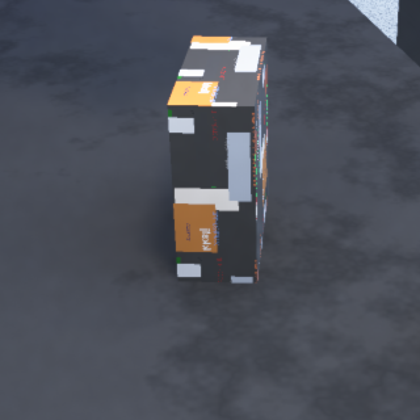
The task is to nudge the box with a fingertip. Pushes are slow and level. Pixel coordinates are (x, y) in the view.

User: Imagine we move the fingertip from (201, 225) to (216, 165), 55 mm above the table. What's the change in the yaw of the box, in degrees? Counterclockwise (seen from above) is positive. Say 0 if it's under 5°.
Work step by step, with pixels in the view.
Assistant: In the view, it goes mostly up.
The center of mass is at (224, 154). Projected to the push's height, it's at (223, 131).
The push's line passes through the center of mass.
Pushing up, through the center of mass, slides it with almost no turn.
Answer: 0
